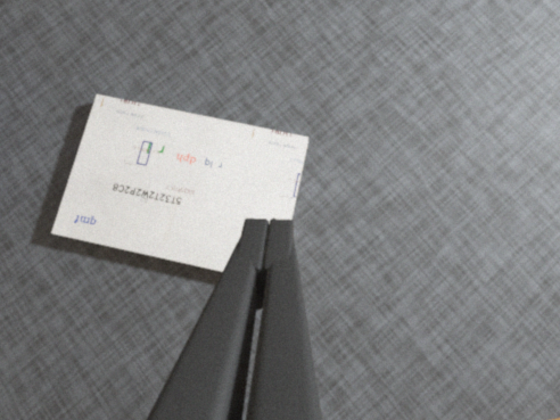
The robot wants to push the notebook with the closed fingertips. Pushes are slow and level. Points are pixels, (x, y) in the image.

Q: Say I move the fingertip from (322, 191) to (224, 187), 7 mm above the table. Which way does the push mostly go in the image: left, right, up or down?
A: left

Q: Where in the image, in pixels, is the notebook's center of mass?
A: (185, 185)

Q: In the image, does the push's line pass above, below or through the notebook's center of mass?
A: Through it

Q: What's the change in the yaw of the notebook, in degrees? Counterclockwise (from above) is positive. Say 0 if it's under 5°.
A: 0
